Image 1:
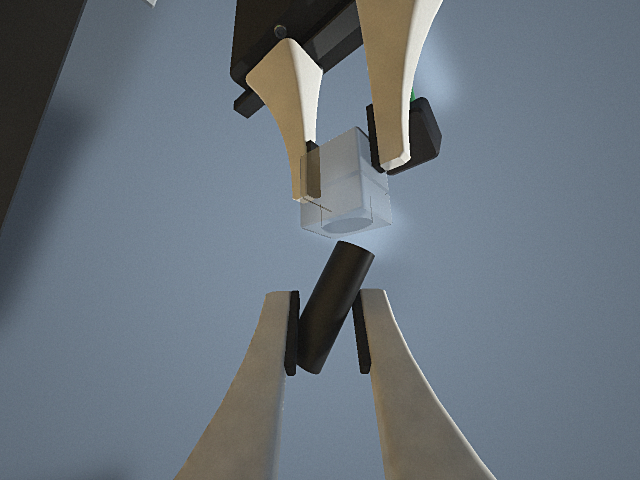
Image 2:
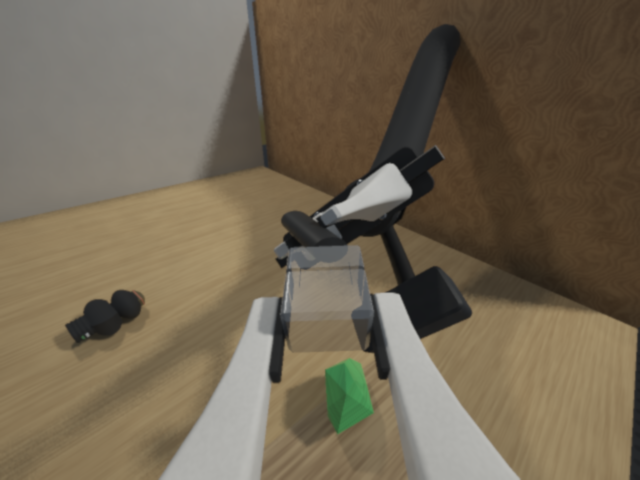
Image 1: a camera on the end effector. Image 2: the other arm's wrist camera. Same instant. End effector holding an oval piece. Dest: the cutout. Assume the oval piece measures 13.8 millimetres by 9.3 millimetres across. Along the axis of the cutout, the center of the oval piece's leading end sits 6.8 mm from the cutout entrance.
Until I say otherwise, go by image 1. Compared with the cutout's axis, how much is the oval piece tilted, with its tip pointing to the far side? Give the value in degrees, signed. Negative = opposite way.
-5

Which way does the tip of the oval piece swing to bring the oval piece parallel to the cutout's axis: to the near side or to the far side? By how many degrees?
Far side, 5 deg

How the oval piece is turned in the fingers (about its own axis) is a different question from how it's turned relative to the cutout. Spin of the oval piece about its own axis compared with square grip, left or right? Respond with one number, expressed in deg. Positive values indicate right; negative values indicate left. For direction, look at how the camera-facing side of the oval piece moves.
27

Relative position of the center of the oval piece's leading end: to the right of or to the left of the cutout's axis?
Right

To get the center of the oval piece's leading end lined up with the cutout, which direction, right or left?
Left

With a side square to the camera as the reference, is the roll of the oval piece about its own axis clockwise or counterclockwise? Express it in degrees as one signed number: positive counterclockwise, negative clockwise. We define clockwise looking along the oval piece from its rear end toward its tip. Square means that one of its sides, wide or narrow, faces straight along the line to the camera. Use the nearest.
-31

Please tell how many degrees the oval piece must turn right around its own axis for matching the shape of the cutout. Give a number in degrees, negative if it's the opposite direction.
22

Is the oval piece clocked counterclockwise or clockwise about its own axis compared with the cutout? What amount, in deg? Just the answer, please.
Counterclockwise, 22 deg

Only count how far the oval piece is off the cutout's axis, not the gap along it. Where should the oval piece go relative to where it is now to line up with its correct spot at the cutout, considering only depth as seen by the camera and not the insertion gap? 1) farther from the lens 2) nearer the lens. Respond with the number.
1

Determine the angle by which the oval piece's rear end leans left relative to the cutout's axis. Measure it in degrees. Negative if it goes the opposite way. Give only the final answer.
29
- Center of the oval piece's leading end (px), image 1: [355, 248]
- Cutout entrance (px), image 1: [346, 226]
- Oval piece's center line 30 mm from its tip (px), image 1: [304, 354]
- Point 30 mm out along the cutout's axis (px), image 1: [352, 341]
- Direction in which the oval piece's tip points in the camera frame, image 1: [0.45, -0.89, 0.12]
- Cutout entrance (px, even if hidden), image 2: [324, 265]
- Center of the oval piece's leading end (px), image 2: [331, 250]
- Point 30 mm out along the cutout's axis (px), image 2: [322, 213]
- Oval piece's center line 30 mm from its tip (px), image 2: [296, 221]
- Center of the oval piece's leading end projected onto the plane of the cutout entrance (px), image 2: [332, 264]
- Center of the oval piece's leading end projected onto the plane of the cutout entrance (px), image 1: [353, 224]

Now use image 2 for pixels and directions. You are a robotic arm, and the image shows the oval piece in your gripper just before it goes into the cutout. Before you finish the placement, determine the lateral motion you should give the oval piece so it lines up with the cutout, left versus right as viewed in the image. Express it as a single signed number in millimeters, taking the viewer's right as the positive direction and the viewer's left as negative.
-2 mm

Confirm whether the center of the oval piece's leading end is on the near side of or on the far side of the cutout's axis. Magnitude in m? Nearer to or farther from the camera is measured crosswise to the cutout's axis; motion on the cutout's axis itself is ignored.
0.000 m

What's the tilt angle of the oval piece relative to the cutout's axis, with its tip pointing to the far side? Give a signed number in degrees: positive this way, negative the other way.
-12

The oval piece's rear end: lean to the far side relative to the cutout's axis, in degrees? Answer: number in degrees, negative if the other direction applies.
12

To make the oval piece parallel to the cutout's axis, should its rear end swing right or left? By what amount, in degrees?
Right, 27 deg

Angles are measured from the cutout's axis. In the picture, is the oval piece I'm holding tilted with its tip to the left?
No
